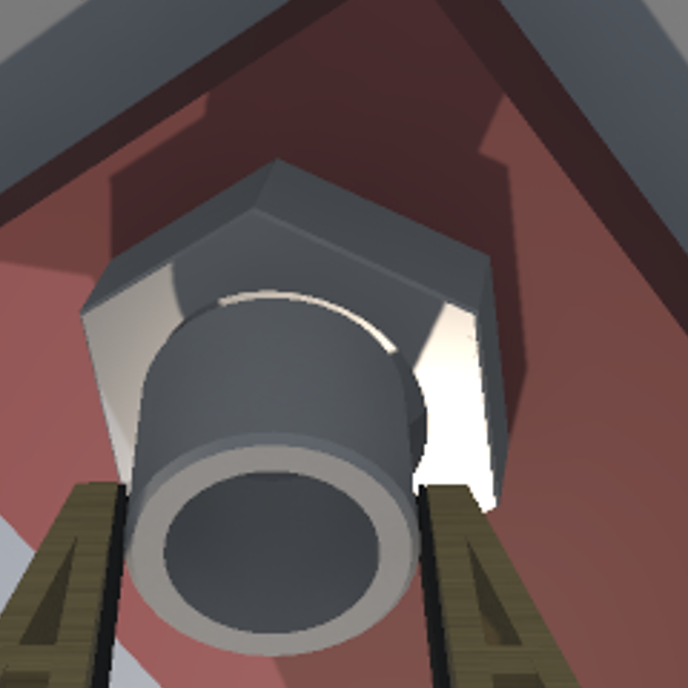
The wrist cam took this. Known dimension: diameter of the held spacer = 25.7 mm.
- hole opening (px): (288, 411)
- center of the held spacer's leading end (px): (272, 406)
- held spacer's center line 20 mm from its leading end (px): (271, 551)
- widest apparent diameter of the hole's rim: 283 px
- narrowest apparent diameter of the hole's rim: 221 px
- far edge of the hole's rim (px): (251, 510)
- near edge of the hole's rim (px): (328, 302)
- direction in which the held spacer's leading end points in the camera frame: [0.00, -0.48, 0.88]
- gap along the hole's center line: 6.5 mm
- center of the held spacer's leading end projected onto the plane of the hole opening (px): (287, 368)
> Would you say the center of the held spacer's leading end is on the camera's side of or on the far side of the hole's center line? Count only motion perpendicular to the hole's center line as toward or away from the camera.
camera's side
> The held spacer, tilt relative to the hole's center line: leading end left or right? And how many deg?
left, 13°
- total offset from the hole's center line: 5.4 mm
